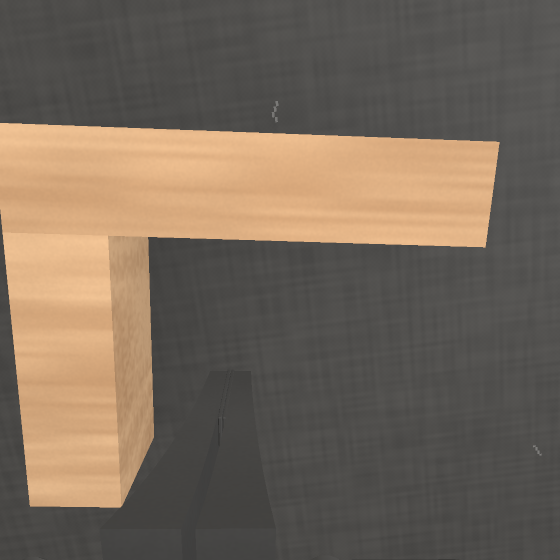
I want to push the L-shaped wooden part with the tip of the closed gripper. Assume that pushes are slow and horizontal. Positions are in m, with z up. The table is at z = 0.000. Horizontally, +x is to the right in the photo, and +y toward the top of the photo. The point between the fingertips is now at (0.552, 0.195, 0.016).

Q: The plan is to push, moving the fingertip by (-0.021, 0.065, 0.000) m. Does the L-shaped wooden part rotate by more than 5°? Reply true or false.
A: false

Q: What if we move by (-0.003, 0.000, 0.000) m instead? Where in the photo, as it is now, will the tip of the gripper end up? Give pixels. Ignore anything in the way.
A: (219, 393)

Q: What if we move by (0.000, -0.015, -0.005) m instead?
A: (233, 432)

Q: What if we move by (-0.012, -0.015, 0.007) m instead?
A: (185, 458)
